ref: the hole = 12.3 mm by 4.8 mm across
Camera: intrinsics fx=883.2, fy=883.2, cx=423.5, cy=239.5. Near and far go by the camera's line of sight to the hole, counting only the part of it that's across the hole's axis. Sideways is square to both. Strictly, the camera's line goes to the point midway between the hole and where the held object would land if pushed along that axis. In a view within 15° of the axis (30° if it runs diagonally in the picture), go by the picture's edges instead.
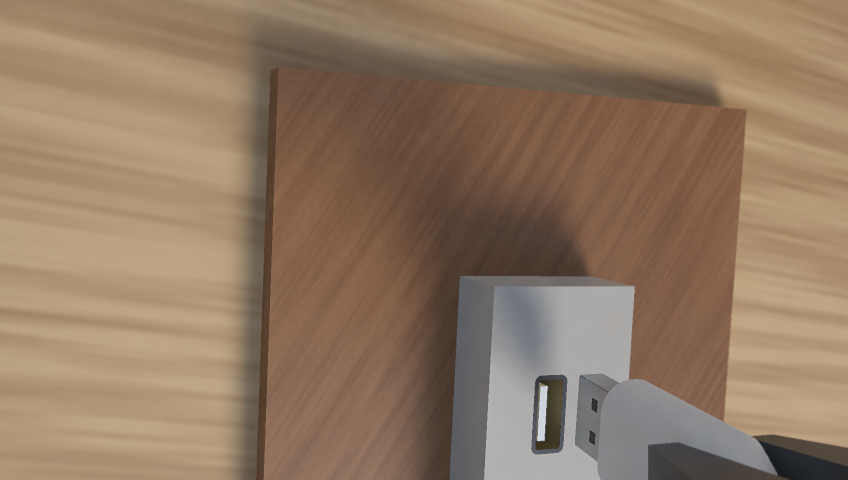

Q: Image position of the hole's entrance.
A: (549, 414)
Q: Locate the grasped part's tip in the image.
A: (588, 409)
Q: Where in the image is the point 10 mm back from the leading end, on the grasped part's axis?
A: (620, 429)
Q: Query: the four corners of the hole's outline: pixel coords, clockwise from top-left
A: (539, 380), (563, 378), (559, 448), (535, 450)
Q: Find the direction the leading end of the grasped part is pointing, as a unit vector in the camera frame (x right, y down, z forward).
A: [-0.31, -0.14, 0.94]
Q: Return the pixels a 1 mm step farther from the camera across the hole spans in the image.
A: 4.9
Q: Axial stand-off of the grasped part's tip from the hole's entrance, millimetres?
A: 8.9 mm
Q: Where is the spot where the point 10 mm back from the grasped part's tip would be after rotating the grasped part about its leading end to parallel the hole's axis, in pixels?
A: (623, 426)
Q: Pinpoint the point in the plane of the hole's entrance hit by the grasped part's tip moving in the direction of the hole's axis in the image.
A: (560, 395)
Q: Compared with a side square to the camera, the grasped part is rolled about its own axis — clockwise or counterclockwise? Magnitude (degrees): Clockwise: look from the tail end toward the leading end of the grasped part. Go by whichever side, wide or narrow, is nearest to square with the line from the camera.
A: 33° counterclockwise
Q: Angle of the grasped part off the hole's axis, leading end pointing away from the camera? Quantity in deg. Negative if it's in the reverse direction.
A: 1
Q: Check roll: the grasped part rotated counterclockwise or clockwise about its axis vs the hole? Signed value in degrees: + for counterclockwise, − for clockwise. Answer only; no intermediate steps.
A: 1
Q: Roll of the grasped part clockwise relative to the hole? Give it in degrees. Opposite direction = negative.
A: -1
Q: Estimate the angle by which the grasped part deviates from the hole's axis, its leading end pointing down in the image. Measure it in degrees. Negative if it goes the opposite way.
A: -4
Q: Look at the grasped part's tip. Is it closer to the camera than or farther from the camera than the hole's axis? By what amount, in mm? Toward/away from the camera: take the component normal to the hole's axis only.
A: 0.5 mm farther
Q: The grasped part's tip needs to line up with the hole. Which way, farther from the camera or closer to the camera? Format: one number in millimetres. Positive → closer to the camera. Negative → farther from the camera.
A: 0.5
